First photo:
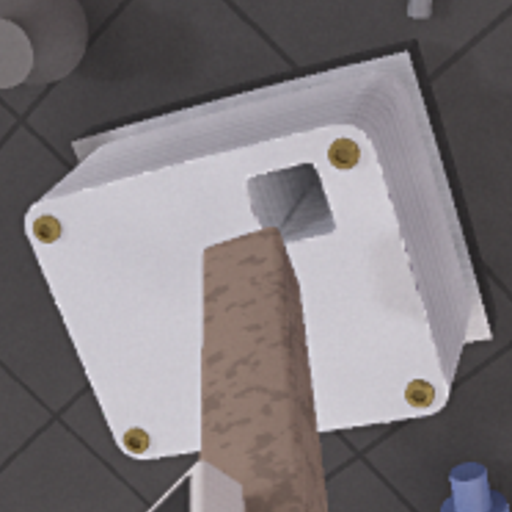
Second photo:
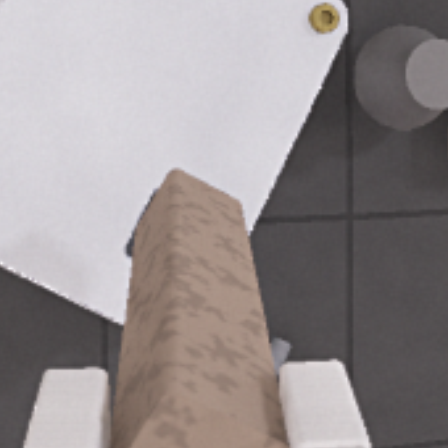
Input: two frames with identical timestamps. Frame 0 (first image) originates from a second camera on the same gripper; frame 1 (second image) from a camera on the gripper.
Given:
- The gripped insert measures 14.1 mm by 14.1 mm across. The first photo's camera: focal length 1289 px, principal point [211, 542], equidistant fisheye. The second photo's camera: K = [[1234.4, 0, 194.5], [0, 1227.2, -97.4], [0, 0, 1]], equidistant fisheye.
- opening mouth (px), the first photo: [290, 205]
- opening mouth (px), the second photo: [173, 236]
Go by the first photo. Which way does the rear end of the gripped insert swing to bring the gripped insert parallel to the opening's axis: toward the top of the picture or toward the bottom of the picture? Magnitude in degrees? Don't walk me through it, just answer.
up, 1.0°
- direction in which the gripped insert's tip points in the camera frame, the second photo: [-0.01, -0.01, 1.00]
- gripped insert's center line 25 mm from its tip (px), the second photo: [190, 263]
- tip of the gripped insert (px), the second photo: [188, 219]
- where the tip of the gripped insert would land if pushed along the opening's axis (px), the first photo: [280, 228]
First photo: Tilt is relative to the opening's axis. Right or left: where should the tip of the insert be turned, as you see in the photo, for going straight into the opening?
right
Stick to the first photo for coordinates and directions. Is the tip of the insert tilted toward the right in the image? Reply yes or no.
no
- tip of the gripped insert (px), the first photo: [251, 270]
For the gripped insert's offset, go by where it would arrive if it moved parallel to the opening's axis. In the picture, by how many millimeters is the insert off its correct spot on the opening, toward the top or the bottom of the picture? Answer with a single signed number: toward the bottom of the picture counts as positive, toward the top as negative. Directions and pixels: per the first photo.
+5.0 mm
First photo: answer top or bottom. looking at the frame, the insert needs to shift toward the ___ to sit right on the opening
top
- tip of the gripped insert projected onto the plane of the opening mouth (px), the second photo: [162, 210]
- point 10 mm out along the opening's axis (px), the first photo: [276, 225]
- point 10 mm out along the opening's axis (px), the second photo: [186, 241]
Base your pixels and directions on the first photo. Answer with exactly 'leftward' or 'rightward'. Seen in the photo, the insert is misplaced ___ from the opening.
leftward
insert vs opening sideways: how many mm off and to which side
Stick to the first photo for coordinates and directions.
1.8 mm, left
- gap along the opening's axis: 19.7 mm
